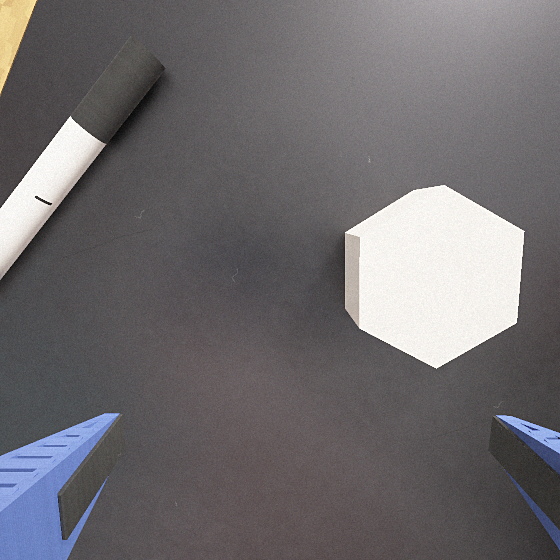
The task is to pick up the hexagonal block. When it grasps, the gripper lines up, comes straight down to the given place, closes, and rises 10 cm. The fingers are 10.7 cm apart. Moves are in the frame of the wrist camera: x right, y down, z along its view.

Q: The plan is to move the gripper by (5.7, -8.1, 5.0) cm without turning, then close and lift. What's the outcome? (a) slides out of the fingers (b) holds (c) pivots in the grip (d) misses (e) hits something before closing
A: a

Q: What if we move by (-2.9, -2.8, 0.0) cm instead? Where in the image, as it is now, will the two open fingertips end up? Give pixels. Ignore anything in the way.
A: (23, 334) and (390, 337)

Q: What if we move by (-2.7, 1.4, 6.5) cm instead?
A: (125, 403) and (354, 405)

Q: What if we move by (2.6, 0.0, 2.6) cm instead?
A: (227, 402) and (522, 403)

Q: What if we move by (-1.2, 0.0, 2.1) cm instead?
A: (114, 406) and (420, 408)
